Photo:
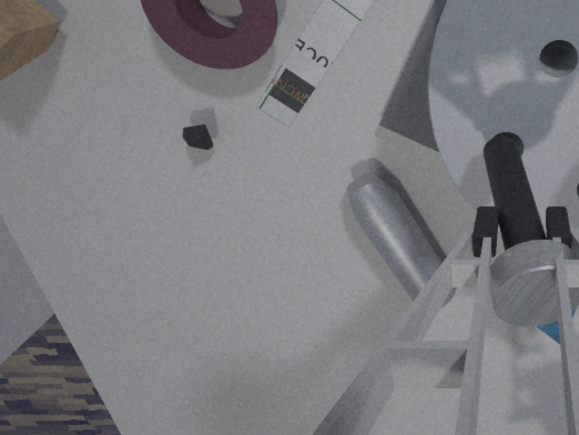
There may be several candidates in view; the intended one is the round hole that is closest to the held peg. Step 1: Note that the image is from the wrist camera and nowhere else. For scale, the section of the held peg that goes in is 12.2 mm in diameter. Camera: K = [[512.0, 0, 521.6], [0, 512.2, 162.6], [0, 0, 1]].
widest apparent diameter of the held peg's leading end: 35 px
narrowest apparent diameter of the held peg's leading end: 28 px
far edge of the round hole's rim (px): (505, 163)
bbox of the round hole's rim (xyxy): [488, 131, 524, 163]
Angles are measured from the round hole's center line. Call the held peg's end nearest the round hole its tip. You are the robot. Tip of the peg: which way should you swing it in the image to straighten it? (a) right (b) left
a
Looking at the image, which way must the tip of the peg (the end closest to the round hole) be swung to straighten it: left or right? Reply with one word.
right
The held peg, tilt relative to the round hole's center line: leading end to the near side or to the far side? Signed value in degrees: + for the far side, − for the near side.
-10.3
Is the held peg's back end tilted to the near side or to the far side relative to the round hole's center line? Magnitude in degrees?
far side, 10.3 deg
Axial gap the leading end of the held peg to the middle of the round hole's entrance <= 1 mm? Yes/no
no
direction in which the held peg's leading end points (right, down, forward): [-0.19, -0.62, 0.76]
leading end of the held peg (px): (500, 150)
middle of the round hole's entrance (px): (506, 148)
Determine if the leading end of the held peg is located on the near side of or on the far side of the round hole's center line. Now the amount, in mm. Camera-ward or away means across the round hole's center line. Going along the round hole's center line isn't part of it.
near side, 4 mm
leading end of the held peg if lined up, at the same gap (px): (506, 159)
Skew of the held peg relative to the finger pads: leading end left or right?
left
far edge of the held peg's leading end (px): (499, 164)
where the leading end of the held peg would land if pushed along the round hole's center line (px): (500, 139)
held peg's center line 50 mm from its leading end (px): (530, 262)
